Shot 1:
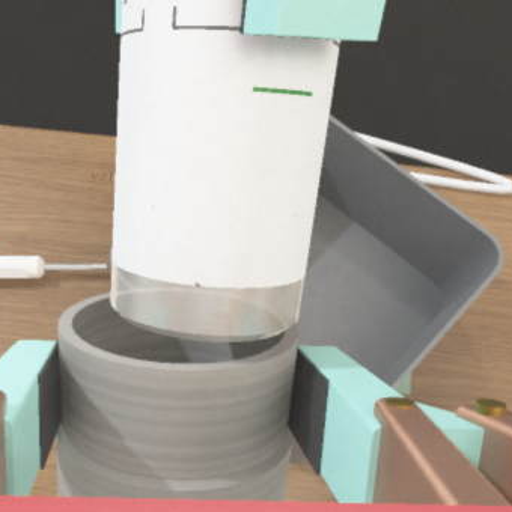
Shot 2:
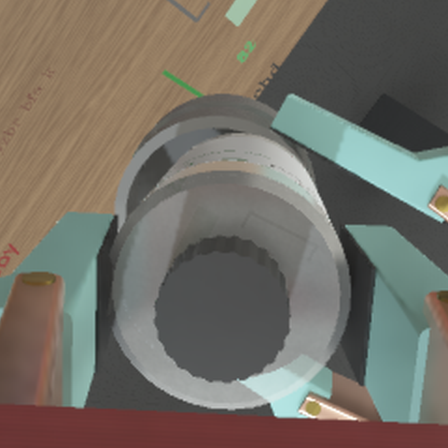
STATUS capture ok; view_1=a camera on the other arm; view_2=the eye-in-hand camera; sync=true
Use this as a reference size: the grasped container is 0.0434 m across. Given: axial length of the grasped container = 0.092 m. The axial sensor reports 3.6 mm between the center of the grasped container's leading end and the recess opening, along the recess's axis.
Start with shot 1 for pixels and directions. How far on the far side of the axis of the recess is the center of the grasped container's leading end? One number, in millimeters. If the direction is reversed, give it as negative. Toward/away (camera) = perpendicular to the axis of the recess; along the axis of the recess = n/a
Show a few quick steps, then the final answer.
Shot 1: leading end at [202, 313], recess at [177, 321]
Shot 2: leading end at [238, 212], recess at [215, 219]
Let g be the gap along the axis, d the offset away from shot 1's camera, and s the offset to the right in shot 1
s ≈ 5.9 mm
In shot 1 it looks 2.1 mm out along the axis: 0.94 g + 0.34 d - 0.01 s = 2.1
In shot 2 it looks 5.7 mm across the axis (right is positive): -0.92 d + 0.39 s = 5.7
Solving: g = 3.6 mm, d = -3.7 mm
=> -3.7

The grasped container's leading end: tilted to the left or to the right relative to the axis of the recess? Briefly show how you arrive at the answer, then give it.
Leading end at [202, 313]
50 mm back along its center line: [224, 82]
If it were straight, that would be at [216, 82]
The difference has a component of 8.6 px to the right
At about 4.89 px/mm, that's 8.6 / 4.89 = 1.8 mm
Its tail end leans asin(1.8 / 50) = 2° that way, so its leading end points to the left
=> Left

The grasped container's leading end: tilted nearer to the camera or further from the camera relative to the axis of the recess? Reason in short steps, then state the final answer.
If it were straight, the grasped container would be seen about 71° from end-on
It's seen about 73° from end-on
Its tail end leans 73 - 71 = 2° further from the camera, so its leading end points nearer to the camera
=> Nearer

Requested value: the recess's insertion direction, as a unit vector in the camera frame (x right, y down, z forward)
[-0.02, 0.92, 0.38]

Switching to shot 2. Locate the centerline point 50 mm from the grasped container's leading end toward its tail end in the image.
[231, 255]

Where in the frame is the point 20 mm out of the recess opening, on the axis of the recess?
[212, 238]

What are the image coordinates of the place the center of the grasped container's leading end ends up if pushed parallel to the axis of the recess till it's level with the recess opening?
[238, 209]

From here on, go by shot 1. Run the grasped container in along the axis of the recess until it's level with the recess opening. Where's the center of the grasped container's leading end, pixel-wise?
[201, 328]

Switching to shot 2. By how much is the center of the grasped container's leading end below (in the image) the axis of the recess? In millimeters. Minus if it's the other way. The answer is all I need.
-3.1

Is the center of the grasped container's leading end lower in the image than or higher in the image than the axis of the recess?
Higher
